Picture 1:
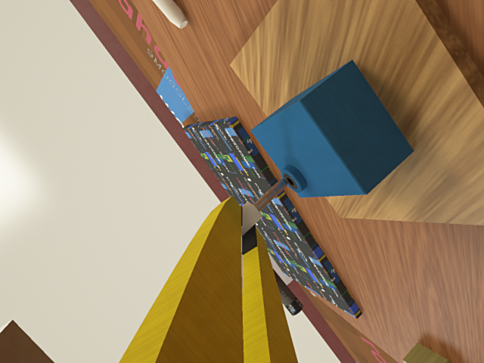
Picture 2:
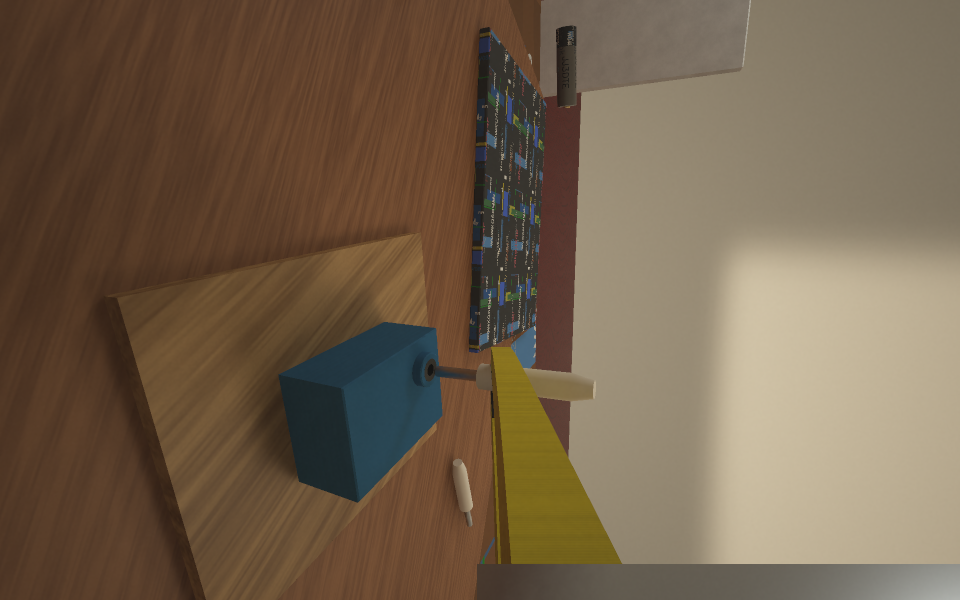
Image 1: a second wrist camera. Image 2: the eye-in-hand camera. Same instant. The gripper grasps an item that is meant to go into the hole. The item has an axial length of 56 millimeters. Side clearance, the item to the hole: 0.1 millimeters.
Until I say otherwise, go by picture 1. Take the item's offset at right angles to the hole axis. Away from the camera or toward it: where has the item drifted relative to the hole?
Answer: Away from it
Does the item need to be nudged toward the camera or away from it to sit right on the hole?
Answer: Toward it
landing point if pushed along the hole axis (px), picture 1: (287, 179)
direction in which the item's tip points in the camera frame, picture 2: [-0.91, -0.03, 0.42]
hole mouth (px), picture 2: (430, 370)
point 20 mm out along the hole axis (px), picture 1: (254, 211)
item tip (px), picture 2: (436, 371)
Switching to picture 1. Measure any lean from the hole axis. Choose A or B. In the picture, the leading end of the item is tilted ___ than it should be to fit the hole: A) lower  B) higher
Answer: B
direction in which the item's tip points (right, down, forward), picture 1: [0.72, -0.64, 0.25]
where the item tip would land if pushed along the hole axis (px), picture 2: (433, 370)
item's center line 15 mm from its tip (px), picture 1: (259, 205)
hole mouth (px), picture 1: (290, 181)
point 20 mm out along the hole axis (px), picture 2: (480, 378)
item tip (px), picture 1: (285, 181)
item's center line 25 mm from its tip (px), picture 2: (500, 378)
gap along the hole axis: 1.2 mm
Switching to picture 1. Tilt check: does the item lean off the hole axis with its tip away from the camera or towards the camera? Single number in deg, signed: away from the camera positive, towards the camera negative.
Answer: -1
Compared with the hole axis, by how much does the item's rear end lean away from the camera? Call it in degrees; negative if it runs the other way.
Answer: +1
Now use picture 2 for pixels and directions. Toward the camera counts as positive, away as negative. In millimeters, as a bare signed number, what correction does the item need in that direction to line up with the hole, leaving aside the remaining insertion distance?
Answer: 2.2
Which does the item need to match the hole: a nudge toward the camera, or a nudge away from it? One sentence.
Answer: It needs a nudge toward the camera.
